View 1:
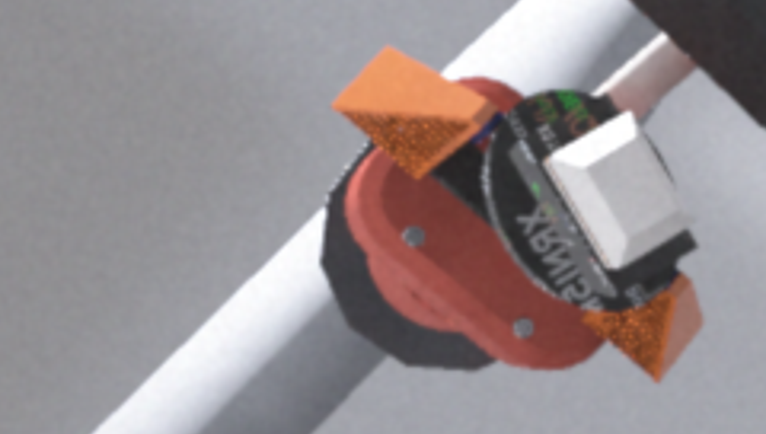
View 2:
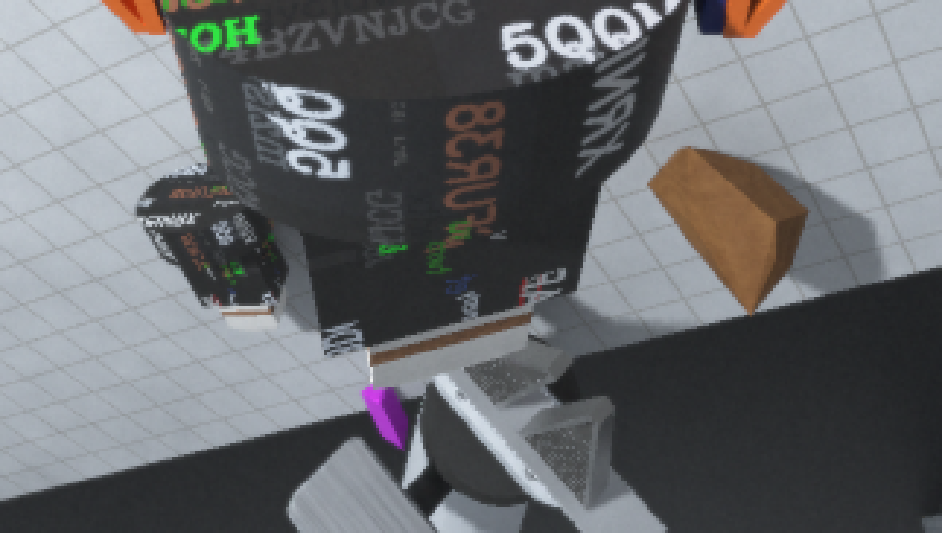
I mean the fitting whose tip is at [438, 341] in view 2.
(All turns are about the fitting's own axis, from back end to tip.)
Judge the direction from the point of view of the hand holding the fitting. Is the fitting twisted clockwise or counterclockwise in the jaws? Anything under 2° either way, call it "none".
Counterclockwise
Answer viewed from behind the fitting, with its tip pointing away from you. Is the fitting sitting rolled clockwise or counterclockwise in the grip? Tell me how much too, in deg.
Counterclockwise, 18.4°
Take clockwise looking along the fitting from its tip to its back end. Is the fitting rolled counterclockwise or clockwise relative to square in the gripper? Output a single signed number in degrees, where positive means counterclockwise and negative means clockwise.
-18.4
